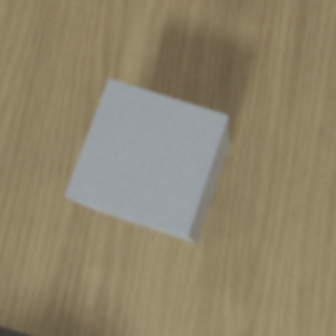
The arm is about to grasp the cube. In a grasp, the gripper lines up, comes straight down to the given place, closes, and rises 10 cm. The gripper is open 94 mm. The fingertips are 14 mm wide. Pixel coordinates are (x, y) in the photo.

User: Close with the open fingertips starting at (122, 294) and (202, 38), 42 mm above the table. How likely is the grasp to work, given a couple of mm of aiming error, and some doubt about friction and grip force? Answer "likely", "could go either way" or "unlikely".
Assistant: could go either way
